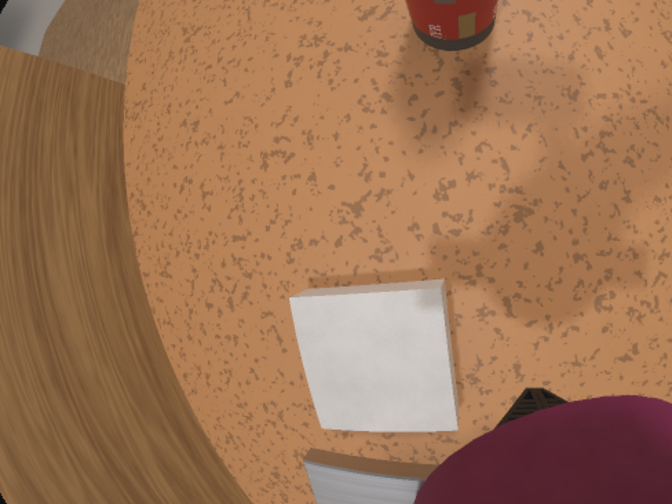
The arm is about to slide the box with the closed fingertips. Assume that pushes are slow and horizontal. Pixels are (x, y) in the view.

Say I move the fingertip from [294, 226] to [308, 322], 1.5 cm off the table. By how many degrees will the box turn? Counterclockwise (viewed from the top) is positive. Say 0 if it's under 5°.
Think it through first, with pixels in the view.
In the view, it goes mostly down.
The center of mass is at [377, 360].
The push's line passes left of the center of mass.
Pushing down, left of the center of mass, turns it counterclockwise.
Answer: 16
